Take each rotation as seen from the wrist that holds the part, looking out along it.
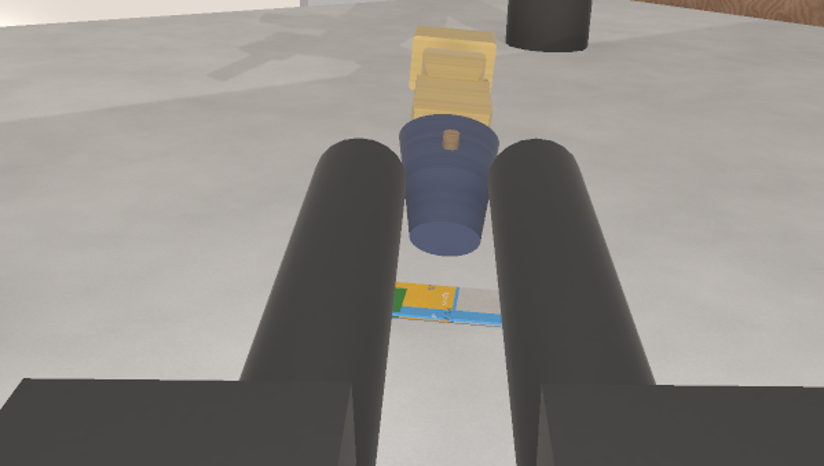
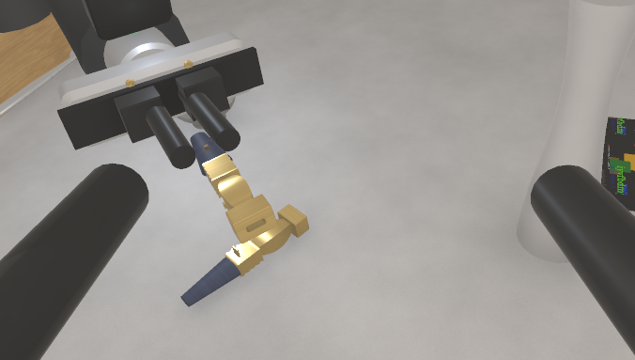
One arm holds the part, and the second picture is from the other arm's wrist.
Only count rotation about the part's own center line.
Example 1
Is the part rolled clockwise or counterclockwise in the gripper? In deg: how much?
5 deg clockwise
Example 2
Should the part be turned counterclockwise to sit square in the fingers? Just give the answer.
yes
